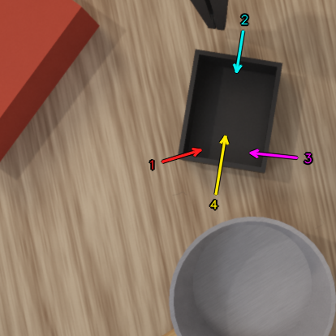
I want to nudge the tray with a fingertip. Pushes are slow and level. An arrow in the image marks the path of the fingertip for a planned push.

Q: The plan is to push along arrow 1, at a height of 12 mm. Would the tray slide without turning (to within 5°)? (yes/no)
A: no
